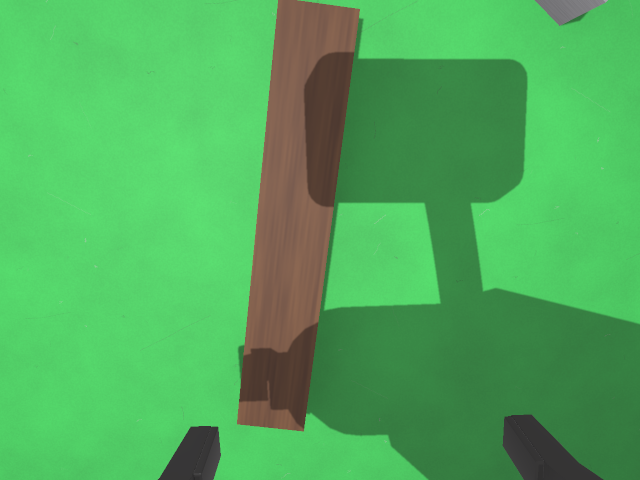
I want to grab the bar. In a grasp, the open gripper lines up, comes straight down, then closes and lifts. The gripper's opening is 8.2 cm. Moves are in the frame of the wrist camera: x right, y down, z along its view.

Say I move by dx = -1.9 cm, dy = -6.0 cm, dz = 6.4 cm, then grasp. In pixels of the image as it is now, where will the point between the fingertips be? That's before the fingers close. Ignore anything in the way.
[303, 231]

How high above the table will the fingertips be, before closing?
0.3 cm

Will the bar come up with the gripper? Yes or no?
Yes

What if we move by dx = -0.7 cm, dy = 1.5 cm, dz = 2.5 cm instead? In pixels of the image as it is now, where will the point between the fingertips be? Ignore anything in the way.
[333, 447]

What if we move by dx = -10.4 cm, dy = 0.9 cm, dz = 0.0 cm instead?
[1, 465]
